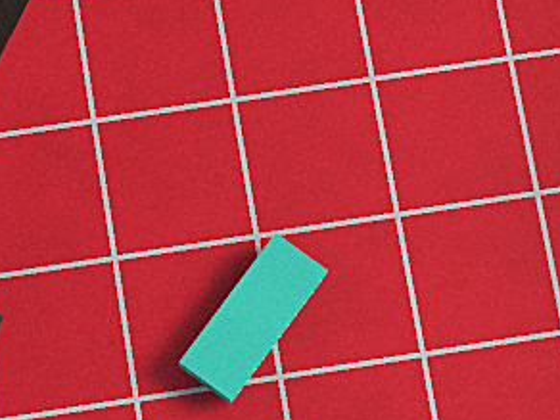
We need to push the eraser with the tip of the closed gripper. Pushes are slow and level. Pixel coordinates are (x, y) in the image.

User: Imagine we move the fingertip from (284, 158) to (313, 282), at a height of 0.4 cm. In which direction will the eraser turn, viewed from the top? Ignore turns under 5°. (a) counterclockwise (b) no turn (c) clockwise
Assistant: c

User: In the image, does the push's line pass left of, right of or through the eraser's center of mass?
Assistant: Right of it

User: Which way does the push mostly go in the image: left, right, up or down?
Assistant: down
